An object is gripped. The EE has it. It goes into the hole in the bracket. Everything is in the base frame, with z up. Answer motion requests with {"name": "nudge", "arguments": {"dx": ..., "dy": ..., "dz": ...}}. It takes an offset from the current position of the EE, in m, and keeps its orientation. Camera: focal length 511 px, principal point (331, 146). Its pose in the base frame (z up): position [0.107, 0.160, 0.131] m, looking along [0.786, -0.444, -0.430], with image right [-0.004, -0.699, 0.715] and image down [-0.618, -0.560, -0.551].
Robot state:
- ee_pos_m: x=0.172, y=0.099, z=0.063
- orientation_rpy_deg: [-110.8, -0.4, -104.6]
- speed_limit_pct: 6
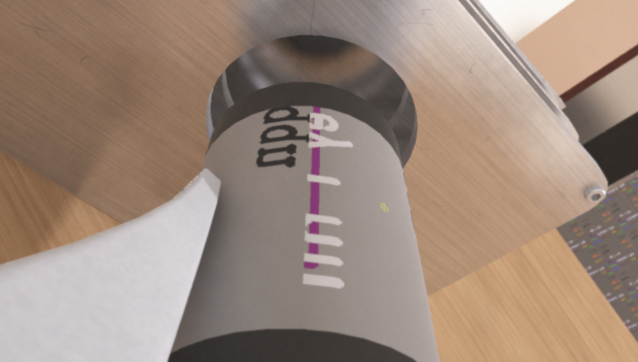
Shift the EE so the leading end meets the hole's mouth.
{"name": "nudge", "arguments": {"dx": 0.007, "dy": 0.002, "dz": 0.004}}

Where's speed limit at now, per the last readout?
6%
